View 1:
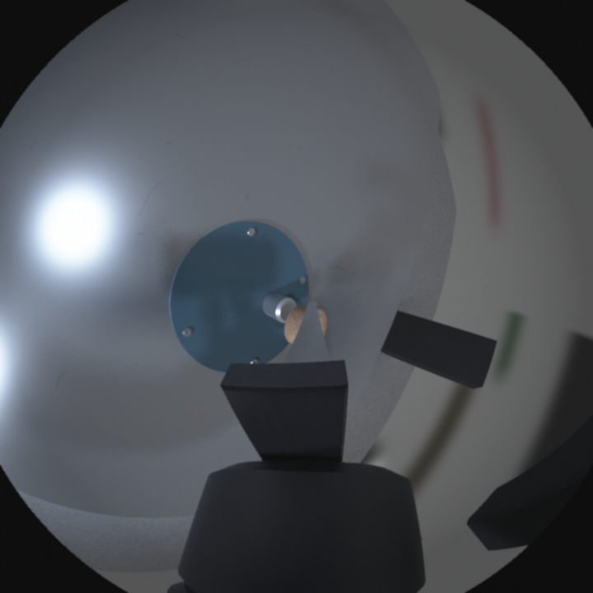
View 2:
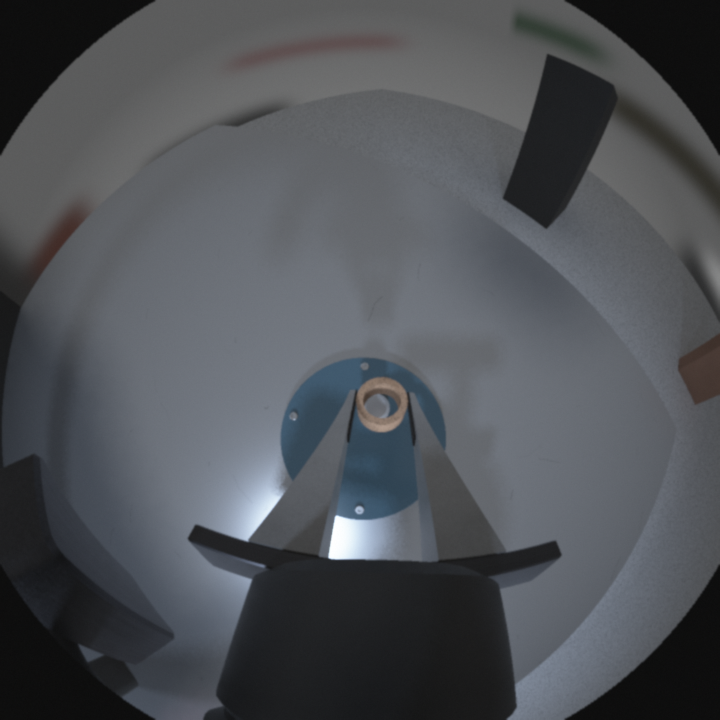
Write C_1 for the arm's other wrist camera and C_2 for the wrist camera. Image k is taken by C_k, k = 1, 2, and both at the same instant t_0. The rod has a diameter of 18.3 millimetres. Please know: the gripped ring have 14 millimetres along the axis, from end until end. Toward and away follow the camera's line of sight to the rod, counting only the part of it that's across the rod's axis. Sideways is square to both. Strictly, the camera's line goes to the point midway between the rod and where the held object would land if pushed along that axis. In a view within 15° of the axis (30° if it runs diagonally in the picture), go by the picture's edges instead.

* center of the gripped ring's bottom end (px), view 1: (298, 324)
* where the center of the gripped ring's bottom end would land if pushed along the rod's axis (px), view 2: (380, 414)
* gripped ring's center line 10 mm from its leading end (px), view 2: (381, 402)
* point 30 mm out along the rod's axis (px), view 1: (319, 324)
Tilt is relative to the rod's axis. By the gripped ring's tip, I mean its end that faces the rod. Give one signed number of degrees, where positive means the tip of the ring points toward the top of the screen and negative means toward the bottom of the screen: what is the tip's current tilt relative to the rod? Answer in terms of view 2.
-9
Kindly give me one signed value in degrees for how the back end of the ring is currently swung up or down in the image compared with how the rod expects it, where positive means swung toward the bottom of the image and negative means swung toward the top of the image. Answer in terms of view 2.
-9°
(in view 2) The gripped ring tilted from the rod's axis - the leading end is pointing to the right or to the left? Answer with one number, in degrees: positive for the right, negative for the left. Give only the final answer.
0
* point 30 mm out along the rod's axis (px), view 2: (375, 395)
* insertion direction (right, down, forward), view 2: [0.05, 0.37, 0.93]
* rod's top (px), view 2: (374, 407)
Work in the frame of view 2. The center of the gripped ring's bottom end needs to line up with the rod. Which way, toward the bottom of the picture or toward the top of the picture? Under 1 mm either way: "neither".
up
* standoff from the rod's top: 14.7 mm
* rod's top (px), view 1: (288, 311)
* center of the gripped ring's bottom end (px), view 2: (381, 409)
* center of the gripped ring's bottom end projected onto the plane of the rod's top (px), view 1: (284, 317)
